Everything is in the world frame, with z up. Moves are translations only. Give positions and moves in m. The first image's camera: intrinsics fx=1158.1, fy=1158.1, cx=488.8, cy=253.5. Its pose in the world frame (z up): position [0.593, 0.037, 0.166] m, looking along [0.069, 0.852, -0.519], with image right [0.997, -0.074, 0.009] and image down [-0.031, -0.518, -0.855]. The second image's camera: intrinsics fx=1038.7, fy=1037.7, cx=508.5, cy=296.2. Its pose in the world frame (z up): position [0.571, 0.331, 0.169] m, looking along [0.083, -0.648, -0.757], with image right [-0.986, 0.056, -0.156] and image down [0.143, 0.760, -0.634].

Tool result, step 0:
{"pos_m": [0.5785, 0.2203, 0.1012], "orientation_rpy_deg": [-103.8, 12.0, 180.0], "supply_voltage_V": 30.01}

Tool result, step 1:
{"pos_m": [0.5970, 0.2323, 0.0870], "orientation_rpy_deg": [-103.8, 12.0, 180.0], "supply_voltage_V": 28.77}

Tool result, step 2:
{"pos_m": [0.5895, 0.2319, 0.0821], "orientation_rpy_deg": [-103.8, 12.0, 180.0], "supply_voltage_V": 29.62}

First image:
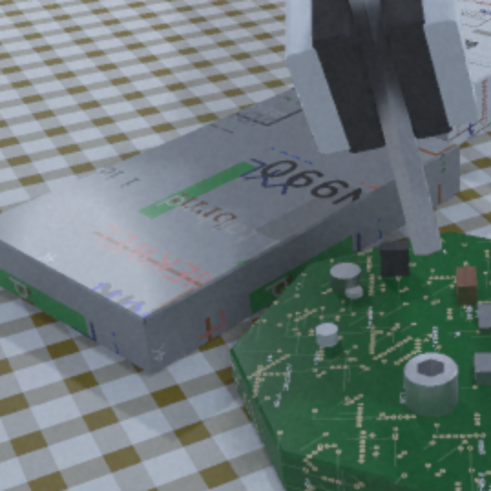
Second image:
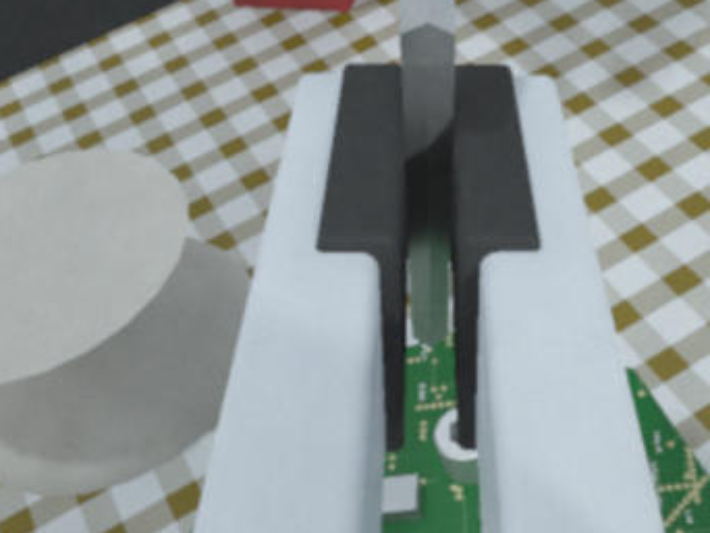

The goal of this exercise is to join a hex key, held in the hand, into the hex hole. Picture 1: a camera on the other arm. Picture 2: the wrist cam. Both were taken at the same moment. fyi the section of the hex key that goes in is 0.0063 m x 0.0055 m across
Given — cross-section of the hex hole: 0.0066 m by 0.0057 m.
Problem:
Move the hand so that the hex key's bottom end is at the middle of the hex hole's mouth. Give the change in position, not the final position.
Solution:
[0.0000, 0.0001, -0.0287]
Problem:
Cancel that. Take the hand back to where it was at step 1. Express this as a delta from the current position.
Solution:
[0.0075, 0.0004, 0.0049]
